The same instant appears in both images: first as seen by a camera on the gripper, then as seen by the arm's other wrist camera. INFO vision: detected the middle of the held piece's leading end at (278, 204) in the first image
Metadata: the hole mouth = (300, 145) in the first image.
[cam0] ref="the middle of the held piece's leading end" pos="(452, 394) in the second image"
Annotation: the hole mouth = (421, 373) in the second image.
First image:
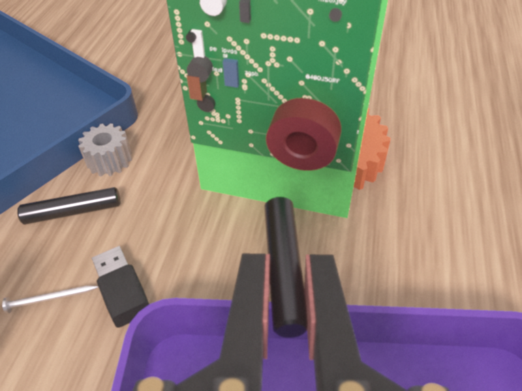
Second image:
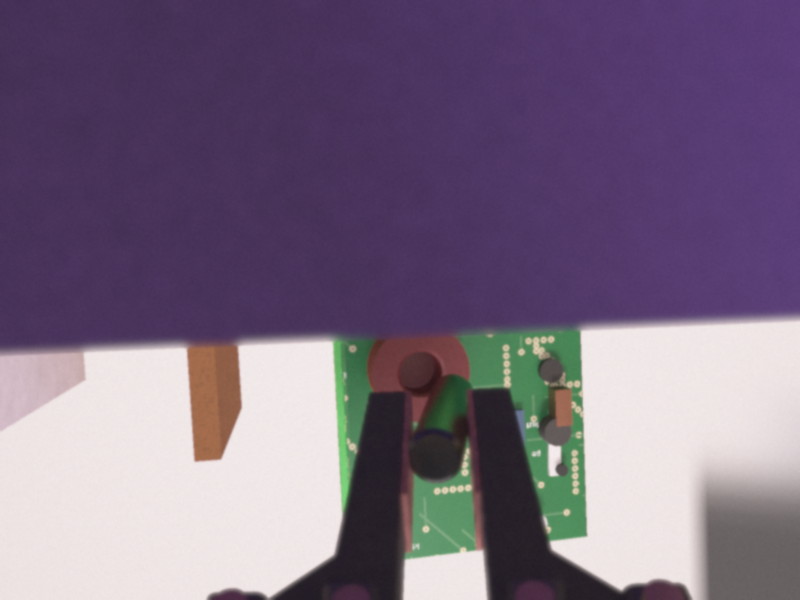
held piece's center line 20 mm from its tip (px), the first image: (283, 257)
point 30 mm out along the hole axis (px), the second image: (451, 396)
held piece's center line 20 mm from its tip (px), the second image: (445, 419)
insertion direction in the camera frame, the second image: [-0.18, -0.06, 0.98]
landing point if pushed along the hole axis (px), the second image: (425, 372)
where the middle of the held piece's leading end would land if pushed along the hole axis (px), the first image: (298, 144)
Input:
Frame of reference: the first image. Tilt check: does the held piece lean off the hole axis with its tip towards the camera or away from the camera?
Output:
away
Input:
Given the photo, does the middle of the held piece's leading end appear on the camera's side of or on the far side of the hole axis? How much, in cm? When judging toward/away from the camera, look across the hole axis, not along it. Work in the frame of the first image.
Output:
0.02 cm to the far side
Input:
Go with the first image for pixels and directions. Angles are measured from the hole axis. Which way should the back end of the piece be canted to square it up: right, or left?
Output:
It should be canted left.
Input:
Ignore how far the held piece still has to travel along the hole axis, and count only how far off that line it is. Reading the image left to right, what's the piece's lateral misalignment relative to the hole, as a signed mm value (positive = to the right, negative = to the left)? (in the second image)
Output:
+0.9 mm
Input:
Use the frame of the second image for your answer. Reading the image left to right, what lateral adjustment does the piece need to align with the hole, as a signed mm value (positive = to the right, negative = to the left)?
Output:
-0.9 mm
